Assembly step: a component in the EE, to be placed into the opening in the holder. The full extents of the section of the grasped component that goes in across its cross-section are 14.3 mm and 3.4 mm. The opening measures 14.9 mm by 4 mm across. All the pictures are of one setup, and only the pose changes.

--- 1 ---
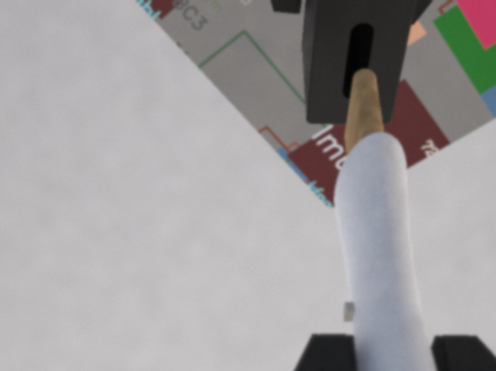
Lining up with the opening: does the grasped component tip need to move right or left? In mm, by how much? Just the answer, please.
right, 0.6 mm
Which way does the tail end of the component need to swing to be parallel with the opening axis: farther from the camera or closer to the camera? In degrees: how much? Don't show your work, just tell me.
0 deg
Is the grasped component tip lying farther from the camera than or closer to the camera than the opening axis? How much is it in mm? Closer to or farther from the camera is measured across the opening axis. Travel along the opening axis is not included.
closer, 1.5 mm
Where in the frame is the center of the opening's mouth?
[357, 62]

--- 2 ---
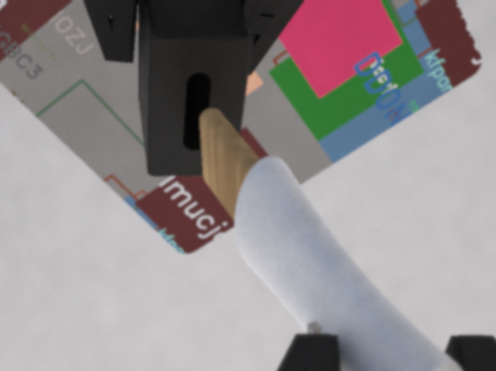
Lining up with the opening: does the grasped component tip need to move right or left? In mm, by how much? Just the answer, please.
left, 1.2 mm
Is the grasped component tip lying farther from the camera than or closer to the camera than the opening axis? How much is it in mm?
farther, 1.1 mm
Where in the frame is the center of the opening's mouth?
[196, 113]

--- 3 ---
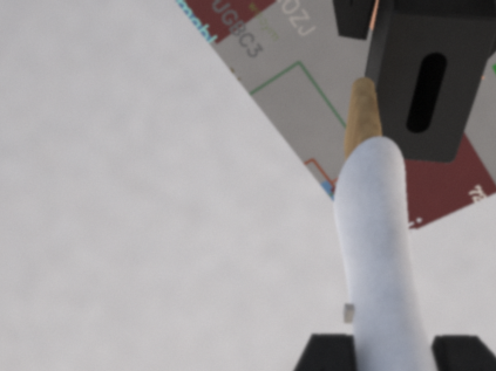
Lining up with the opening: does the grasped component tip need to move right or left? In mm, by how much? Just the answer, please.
right, 10.7 mm
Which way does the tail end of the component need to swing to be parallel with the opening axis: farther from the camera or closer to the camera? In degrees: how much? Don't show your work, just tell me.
closer, 1 deg
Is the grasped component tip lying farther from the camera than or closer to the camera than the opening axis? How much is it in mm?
farther, 0.8 mm
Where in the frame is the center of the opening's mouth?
[425, 95]

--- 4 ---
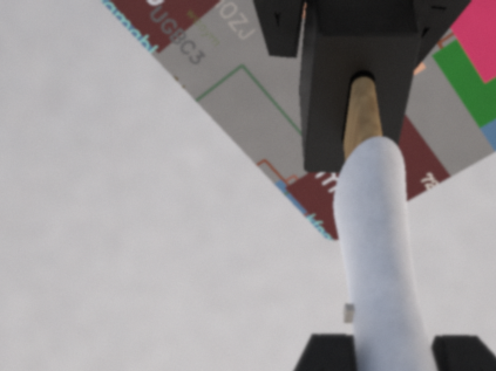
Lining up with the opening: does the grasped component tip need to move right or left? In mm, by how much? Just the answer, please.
0.0 mm
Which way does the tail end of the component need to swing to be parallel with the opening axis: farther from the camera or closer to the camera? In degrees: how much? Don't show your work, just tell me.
0 deg
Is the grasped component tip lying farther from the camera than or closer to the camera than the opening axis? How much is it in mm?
0.0 mm
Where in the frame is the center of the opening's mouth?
[357, 110]
